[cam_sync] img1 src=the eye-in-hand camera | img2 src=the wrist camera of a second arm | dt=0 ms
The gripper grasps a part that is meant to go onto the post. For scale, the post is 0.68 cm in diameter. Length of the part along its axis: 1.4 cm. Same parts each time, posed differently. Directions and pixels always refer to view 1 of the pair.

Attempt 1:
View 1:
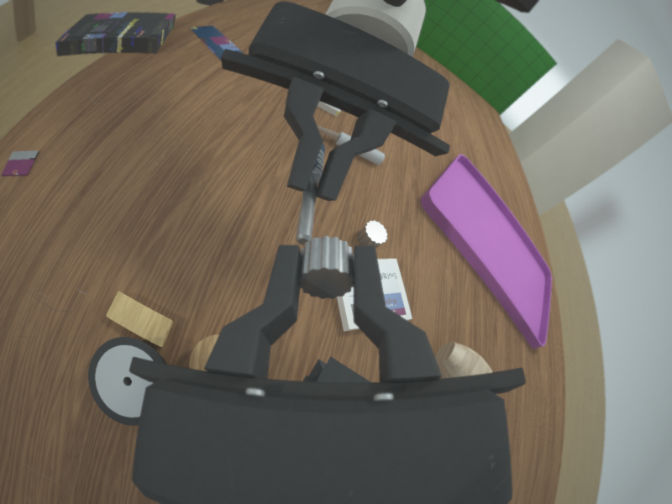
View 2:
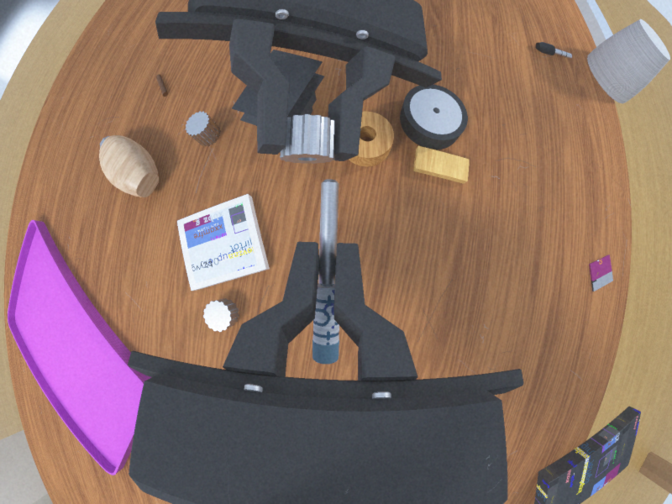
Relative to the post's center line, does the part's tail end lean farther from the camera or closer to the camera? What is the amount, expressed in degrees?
Closer, 2 deg

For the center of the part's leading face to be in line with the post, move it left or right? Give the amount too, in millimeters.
Left, 9.8 mm

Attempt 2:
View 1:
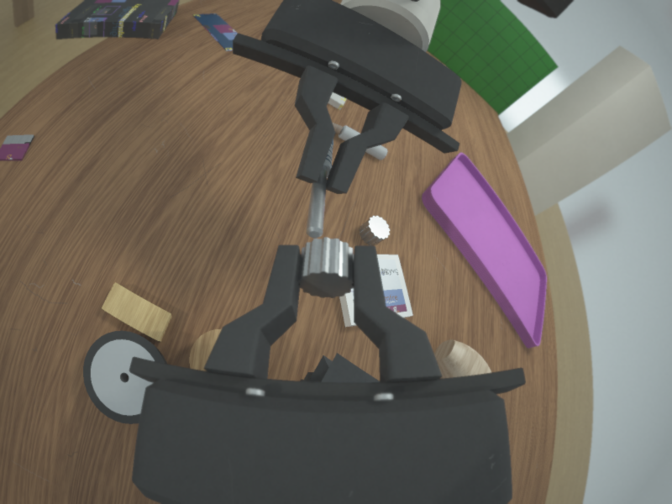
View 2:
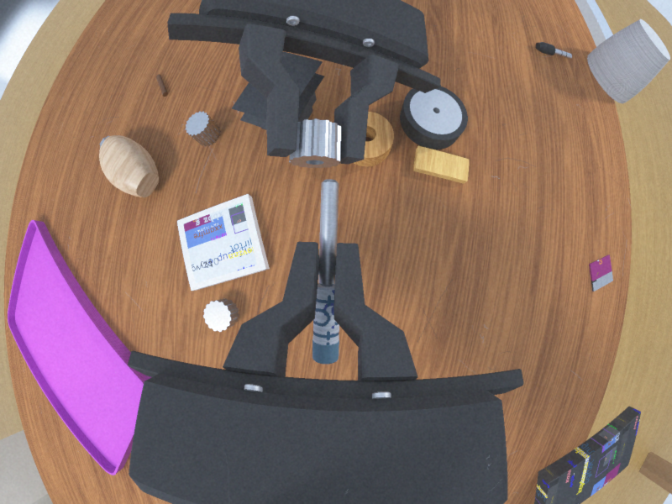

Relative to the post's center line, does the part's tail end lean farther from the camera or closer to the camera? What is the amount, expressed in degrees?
Farther, 2 deg

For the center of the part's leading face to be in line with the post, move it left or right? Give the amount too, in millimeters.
Left, 5.7 mm

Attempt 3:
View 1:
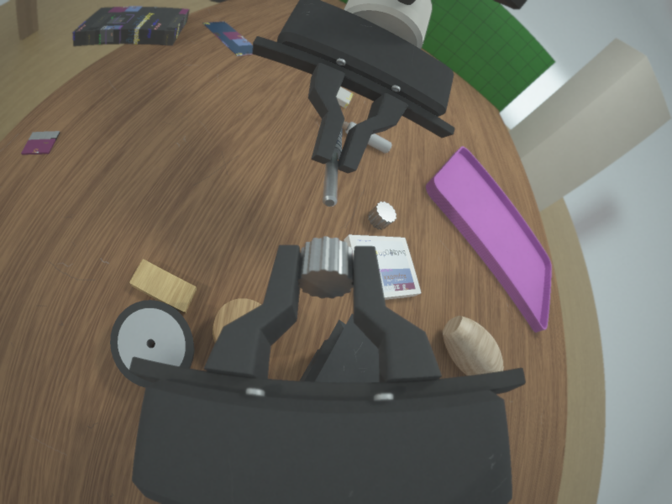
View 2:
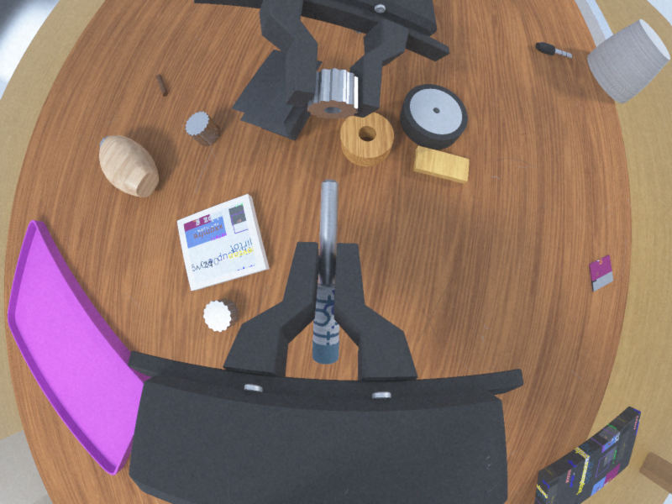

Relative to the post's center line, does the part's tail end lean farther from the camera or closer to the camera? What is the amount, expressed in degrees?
0 deg

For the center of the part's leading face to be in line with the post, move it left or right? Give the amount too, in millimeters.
0.0 mm

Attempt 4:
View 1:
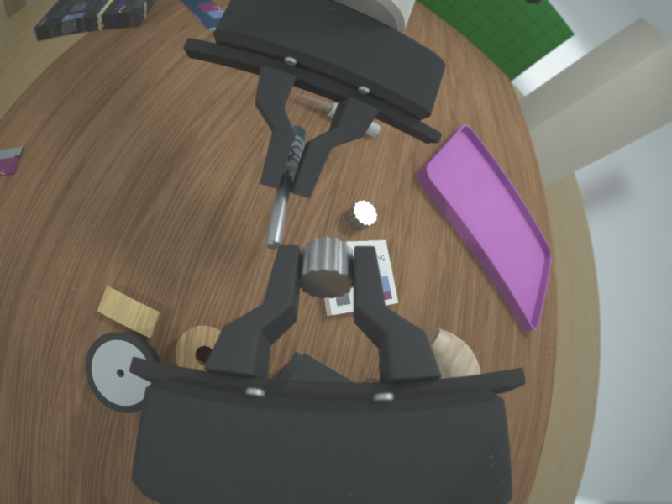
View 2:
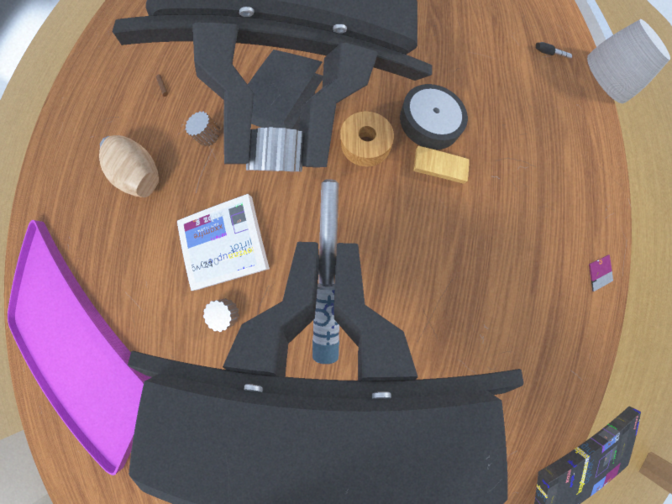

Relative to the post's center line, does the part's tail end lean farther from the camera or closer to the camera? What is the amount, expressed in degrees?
Closer, 9 deg

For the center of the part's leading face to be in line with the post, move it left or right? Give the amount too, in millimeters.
Left, 21.8 mm

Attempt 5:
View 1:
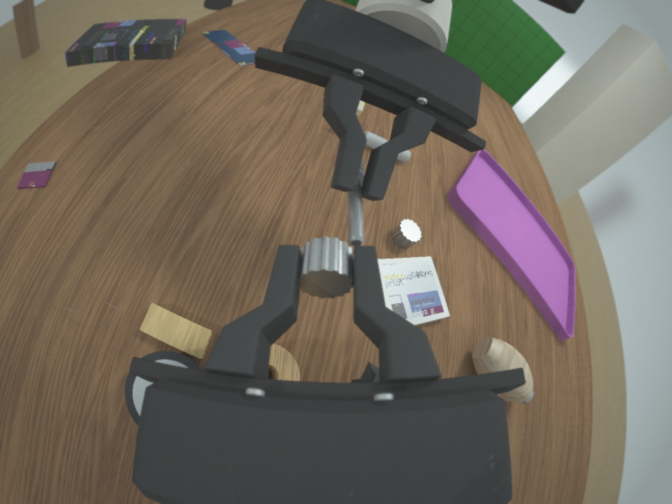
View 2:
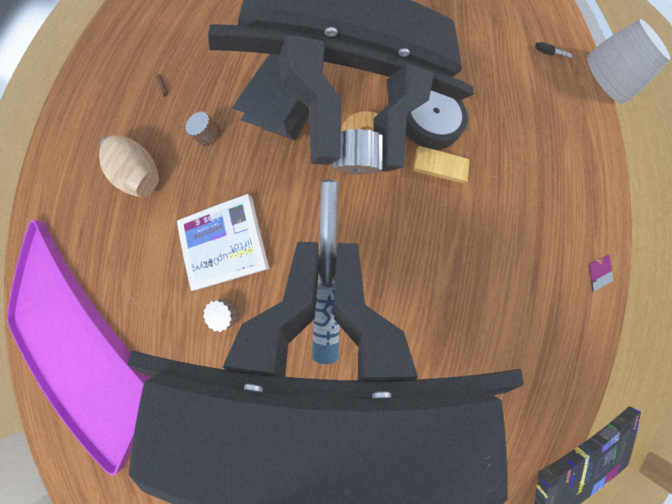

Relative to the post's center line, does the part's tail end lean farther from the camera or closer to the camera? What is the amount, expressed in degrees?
0 deg

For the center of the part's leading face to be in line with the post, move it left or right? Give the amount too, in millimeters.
Right, 11.5 mm
